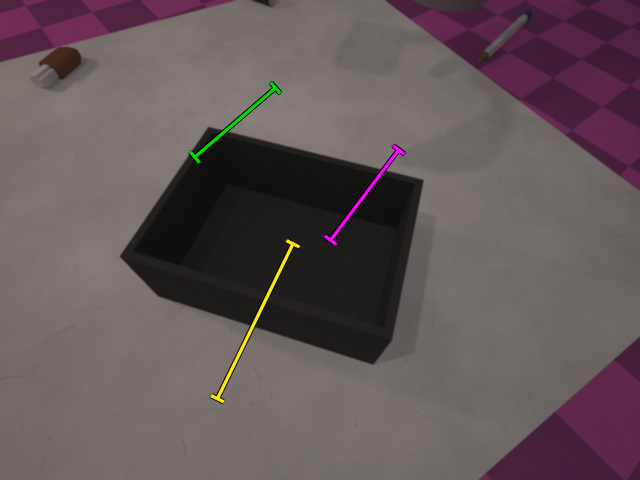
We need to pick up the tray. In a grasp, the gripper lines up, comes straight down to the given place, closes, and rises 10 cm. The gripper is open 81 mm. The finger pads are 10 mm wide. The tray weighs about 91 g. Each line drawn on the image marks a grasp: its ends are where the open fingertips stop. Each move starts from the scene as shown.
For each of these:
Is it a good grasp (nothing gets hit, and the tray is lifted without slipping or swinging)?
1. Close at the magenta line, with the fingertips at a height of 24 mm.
Yes.
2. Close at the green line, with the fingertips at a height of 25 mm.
No.
